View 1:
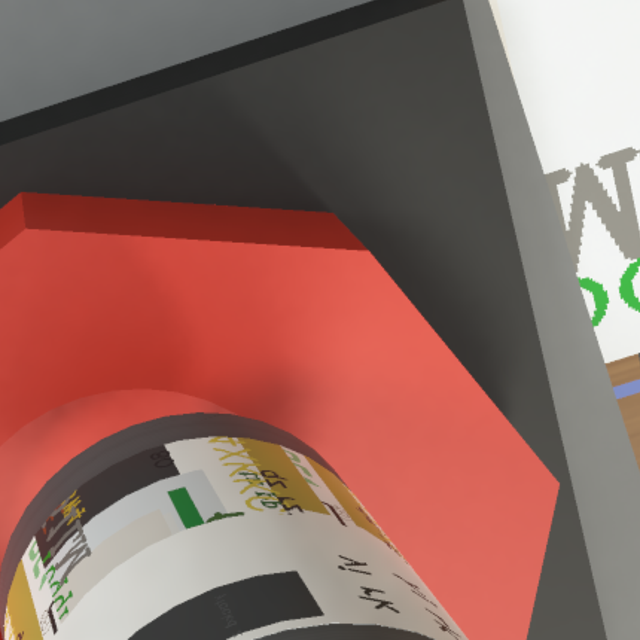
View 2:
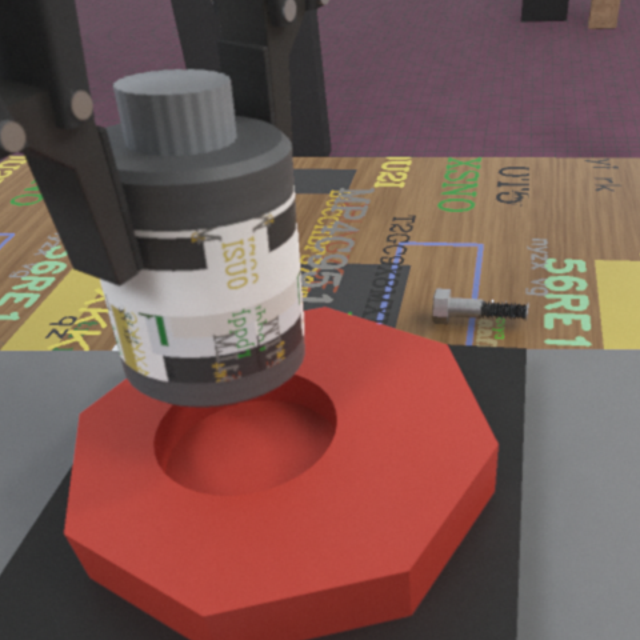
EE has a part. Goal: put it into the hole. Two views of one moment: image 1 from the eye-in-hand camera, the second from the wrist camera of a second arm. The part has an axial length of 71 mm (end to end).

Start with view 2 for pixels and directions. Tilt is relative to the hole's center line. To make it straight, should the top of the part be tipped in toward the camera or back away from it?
It should be tipped 4 degrees in toward the camera.
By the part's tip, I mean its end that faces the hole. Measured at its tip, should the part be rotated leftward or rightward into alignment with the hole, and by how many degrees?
Rightward, 5°
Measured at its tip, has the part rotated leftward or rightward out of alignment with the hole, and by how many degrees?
Leftward, 5°
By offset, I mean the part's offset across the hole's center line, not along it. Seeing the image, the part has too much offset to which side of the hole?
The left
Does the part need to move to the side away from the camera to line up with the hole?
No
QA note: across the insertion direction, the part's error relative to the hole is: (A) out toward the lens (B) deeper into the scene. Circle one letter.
B
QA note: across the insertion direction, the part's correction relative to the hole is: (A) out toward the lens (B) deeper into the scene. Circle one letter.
A
